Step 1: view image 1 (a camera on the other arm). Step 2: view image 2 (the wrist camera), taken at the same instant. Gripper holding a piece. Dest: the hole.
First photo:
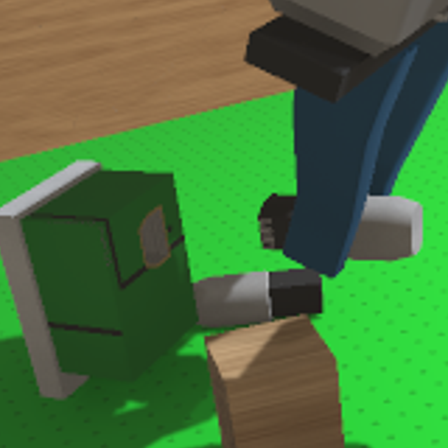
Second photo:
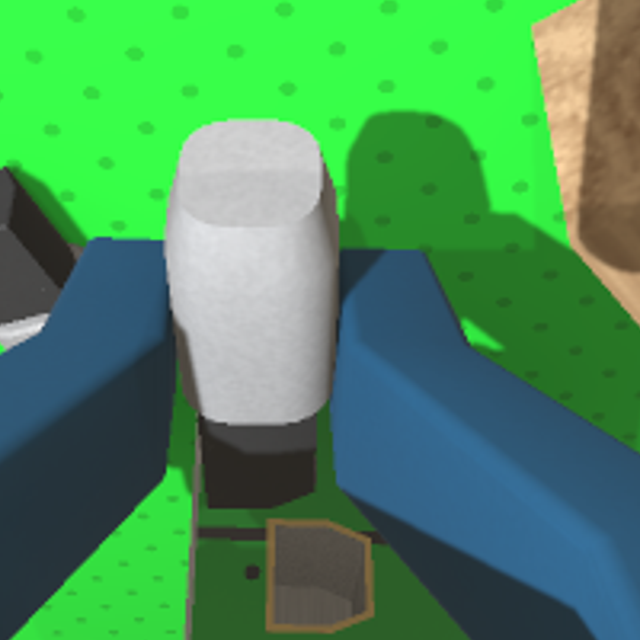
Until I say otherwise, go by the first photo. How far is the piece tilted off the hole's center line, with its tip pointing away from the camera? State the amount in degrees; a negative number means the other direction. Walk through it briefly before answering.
If it were straight, the piece would be seen about 64° from end-on
It's seen about 67° from end-on
Its tail end leans 67 - 64 = 3° away from the camera, so its tip points towards the camera
Answer: -3
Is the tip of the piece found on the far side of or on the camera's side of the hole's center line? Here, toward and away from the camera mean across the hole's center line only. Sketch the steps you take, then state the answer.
The first photo: tip at (266, 225), hole at (154, 239)
The second photo: tip at (262, 454), hole at (319, 575)
Let g be the gap along the axis, d the offset away from the first photo's camera, and s the offset downward in the first photo
s ≈ -6.0 mm
In the first photo it looks 30.6 mm out along the axis: 0.85 g + 0.53 d + 0.01 s = 30.6
In the second photo it looks -7.9 mm across the axis (right is positive): -0.97 d + 0.26 s = -7.9
Solving: g = 32.0 mm, d = 6.5 mm
Answer: far side
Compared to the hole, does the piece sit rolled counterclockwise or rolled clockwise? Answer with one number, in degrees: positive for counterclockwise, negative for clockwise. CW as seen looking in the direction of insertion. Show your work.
Across its tip, its midline runs from (263, 201) to (269, 248)
Matched to the hole, that would run from (263, 201) to (269, 248)
So it's rolled about 0°
Answer: 0
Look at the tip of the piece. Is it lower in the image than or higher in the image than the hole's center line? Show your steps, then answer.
Tip at (266, 225), hole at (154, 239)
Gap along the axis ≈ 32.1 mm
Pushed straight in, it lands at (167, 218)
Its miss has a component of 22.0 px up in the image
Scale that way ≈ 3.64 px/mm
Offset = 22.0 / 3.64 = 6.0 mm
Answer: higher
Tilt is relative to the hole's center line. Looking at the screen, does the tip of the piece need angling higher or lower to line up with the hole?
Higher
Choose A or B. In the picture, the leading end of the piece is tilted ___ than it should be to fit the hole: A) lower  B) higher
A
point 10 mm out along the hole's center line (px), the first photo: (184, 242)
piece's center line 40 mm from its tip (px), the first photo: (407, 229)
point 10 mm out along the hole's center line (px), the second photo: (325, 535)
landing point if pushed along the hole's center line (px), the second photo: (252, 593)
